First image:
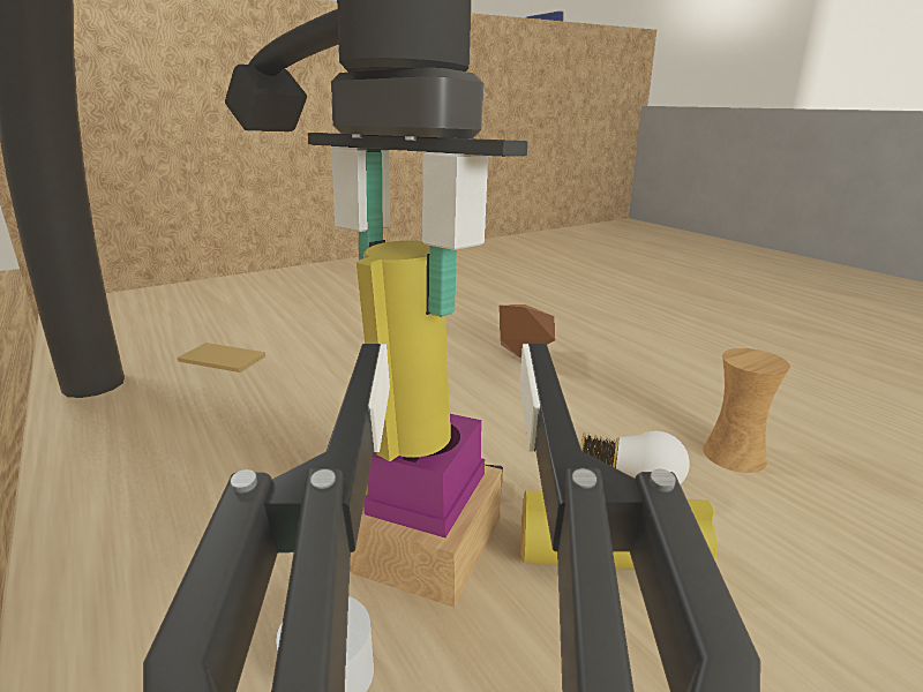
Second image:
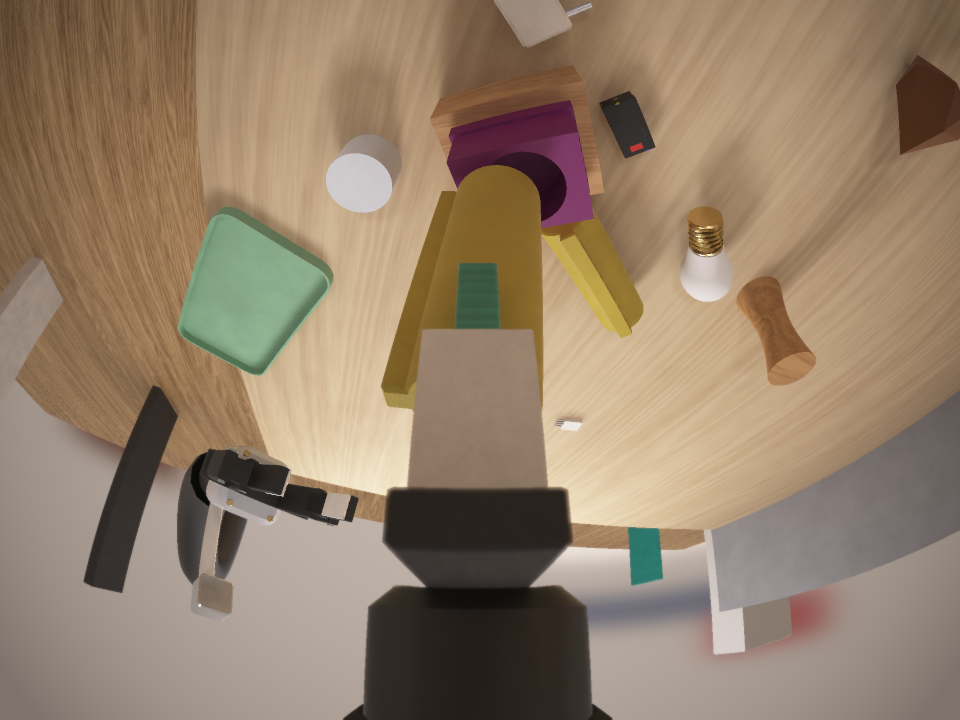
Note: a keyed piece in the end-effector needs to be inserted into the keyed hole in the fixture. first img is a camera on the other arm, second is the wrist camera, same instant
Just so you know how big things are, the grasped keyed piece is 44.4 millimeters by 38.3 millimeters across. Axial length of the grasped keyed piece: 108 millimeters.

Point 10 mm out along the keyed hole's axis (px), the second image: (524, 200)
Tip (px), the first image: (416, 438)
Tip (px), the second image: (497, 201)
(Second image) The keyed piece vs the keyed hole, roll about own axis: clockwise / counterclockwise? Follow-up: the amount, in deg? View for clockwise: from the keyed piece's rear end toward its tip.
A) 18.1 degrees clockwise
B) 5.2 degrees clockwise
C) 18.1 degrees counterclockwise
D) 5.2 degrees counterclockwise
A
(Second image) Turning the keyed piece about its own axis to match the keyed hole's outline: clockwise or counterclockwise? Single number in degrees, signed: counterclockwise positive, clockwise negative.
18.1
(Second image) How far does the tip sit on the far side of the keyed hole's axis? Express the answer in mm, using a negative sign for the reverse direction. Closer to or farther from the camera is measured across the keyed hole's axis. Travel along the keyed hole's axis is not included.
3
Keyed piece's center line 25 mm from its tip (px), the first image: (413, 399)
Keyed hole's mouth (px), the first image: (426, 436)
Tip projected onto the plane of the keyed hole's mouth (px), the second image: (498, 195)
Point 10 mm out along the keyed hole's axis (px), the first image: (426, 421)
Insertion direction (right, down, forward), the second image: [0.06, -0.80, 0.60]
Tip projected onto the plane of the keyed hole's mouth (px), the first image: (416, 447)
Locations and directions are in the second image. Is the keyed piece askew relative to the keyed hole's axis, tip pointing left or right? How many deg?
1.9 degrees right
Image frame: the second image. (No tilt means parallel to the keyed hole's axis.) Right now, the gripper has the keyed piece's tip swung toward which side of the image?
Right
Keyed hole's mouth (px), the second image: (523, 189)
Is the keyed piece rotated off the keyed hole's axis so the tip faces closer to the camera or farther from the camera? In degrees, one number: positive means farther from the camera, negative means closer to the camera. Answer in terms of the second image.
0.9
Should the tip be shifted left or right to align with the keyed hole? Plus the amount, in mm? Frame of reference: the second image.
12 mm right
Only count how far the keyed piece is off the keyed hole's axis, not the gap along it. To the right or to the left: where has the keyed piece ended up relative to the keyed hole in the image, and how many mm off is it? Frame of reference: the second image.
To the left, 12 mm
